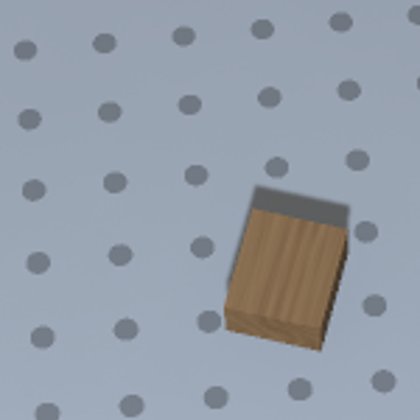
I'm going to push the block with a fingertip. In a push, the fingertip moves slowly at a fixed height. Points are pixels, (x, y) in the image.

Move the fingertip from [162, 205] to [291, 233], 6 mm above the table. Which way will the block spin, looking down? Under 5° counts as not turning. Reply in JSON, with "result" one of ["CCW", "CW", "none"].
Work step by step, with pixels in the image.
In the image, it goes mostly right.
The center of mass is at [286, 280].
The push's line passes above the center of mass.
Pushing right, above the center of mass, turns it clockwise.
Answer: {"result": "CW"}
